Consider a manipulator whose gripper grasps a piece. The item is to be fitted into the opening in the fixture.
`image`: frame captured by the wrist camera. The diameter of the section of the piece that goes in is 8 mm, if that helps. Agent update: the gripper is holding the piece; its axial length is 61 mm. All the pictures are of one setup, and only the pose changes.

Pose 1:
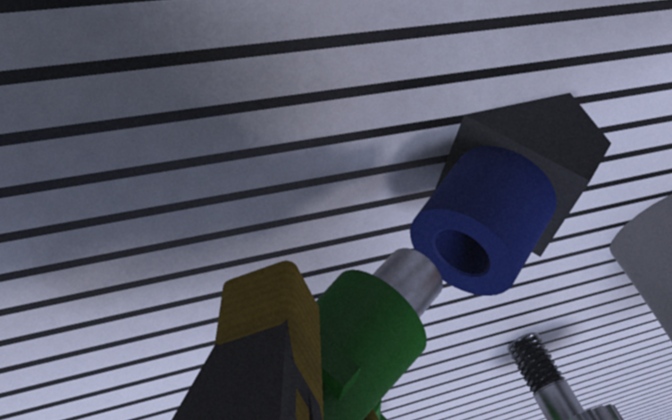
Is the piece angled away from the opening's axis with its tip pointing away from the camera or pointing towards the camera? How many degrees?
0.0°

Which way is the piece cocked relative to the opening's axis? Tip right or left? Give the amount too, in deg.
5.5° right

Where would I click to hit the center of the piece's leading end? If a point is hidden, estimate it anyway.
(417, 271)

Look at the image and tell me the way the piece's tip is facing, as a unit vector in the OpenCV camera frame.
[0.65, -0.53, 0.54]

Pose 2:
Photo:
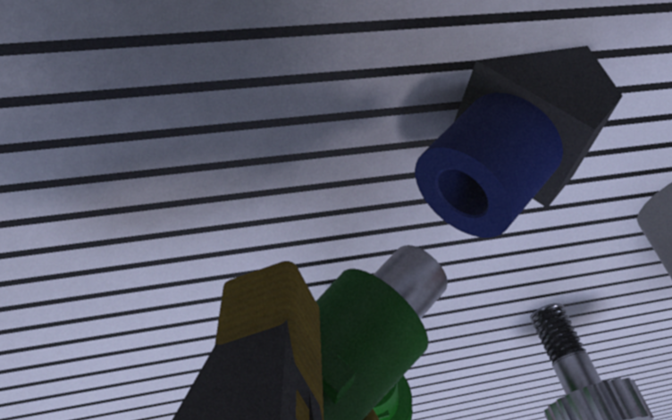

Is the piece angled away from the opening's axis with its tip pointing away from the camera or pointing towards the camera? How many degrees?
1.0° towards

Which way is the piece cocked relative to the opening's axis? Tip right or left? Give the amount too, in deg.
1.1° right

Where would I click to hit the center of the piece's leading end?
(422, 268)

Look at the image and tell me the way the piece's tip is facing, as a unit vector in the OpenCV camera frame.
[0.68, -0.56, 0.48]

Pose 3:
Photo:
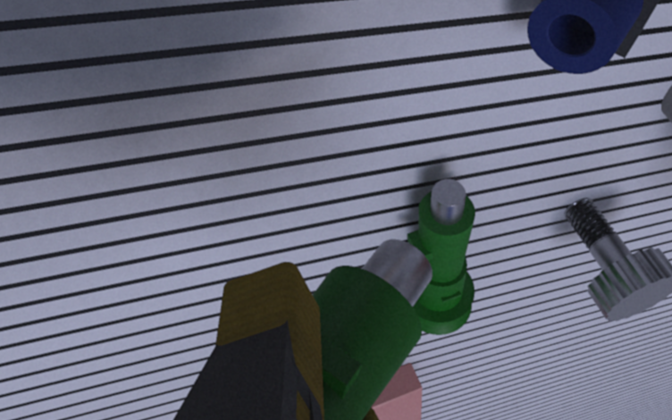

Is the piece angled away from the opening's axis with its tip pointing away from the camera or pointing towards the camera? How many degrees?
0.0°

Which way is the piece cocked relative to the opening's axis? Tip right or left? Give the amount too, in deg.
0.0°

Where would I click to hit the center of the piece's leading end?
(406, 260)

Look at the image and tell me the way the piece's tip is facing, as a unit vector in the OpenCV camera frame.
[0.58, -0.59, 0.56]
